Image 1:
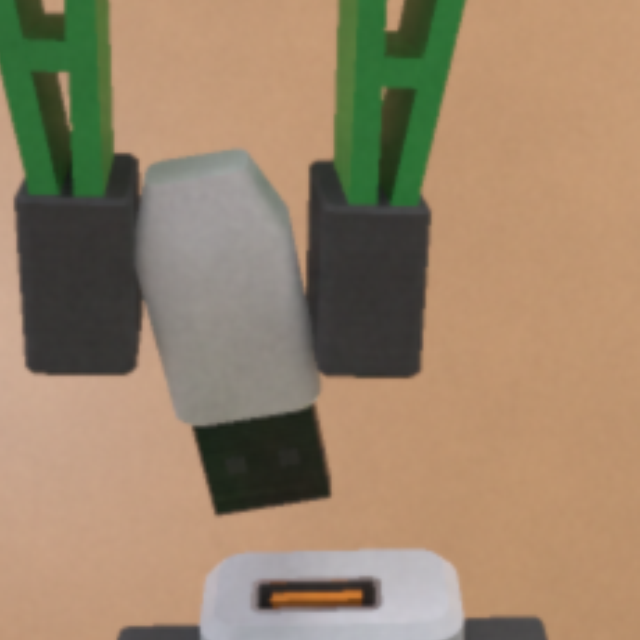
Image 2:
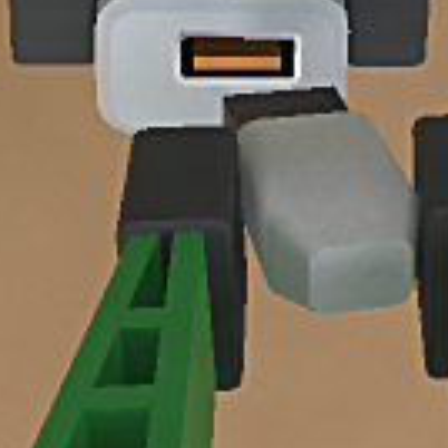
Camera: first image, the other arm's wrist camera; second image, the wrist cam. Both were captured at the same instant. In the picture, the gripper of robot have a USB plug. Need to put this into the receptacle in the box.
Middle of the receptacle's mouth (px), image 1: (316,594)
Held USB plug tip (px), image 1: (273,496)
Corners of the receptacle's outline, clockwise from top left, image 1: (258,582), (374,580), (375,606), (256,609)
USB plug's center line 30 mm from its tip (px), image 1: (209,222)
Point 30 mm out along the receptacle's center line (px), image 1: (308,335)
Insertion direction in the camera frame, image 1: [-0.02, 0.86, 0.50]
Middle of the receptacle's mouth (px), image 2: (238,58)
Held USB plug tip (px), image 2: (279,109)
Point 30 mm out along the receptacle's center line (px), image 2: (245,194)
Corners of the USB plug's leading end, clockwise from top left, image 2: (222,94), (335,84), (335,123), (222,134)
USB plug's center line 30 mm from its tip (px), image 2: (346,247)
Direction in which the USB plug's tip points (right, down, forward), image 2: [-0.26, -0.33, 0.91]
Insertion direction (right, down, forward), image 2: [-0.11, -0.38, 0.92]
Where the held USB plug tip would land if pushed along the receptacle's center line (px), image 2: (274,59)
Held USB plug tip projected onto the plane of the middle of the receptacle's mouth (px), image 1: (278,594)
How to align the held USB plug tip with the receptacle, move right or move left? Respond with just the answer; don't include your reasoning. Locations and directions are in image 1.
Right
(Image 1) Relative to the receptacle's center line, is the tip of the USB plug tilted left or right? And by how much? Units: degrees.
Right, 8.8°
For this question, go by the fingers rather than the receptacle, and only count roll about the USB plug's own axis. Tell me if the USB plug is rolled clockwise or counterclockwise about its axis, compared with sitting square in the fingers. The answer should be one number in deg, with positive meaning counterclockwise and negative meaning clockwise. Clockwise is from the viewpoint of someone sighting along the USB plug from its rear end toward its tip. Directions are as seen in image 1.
-2.9
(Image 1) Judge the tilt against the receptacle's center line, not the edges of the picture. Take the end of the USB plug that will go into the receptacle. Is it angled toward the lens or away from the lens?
Away from the lens
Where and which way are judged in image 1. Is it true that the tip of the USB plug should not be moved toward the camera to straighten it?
No
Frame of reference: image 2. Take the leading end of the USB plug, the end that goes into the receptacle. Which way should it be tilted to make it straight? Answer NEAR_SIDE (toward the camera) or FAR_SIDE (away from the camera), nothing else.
NEAR_SIDE
